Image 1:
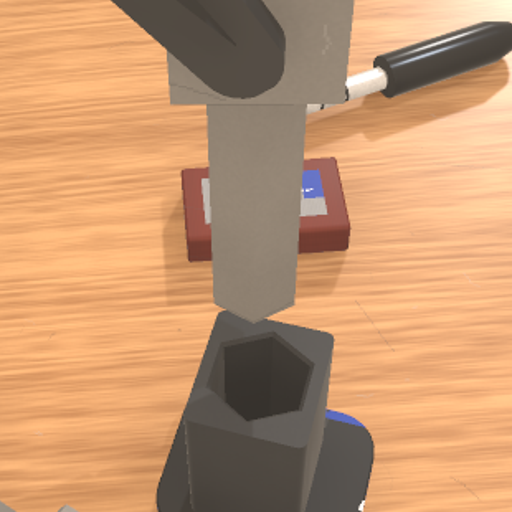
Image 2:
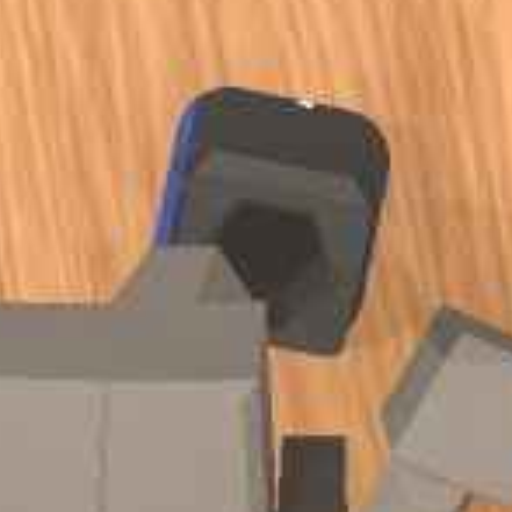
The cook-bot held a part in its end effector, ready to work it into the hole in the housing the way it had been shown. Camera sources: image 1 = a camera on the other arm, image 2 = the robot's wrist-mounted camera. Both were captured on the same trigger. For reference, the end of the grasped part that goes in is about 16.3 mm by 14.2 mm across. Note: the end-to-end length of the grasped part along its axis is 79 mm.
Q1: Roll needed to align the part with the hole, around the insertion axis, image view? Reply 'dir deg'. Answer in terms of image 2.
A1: cw 14
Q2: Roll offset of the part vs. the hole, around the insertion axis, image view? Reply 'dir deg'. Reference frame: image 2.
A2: ccw 14
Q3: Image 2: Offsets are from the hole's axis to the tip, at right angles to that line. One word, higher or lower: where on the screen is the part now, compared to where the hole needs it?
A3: lower
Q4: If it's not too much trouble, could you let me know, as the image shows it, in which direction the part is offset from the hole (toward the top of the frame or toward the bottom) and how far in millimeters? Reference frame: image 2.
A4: Toward the bottom of the frame, 1.8 mm
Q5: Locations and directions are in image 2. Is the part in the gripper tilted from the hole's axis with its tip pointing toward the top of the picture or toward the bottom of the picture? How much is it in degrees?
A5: 0°
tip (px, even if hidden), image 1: (254, 288)
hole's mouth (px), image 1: (260, 375)
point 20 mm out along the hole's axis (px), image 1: (261, 311)
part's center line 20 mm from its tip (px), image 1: (255, 215)
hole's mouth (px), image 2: (266, 267)
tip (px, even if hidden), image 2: (187, 298)
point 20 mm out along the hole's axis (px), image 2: (263, 297)
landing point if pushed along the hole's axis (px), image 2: (195, 278)
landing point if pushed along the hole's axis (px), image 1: (253, 331)
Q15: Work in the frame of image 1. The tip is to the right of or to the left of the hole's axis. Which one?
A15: left
